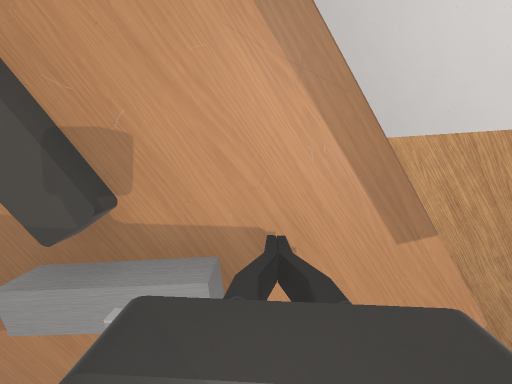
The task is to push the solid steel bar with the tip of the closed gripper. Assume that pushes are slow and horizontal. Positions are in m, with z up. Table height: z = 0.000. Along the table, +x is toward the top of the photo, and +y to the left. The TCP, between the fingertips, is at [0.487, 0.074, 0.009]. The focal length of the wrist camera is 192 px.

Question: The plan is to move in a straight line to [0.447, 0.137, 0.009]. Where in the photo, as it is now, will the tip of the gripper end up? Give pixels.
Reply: [187, 296]

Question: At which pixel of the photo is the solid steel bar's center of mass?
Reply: [118, 294]

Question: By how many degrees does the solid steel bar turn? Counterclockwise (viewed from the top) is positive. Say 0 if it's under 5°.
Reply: -10
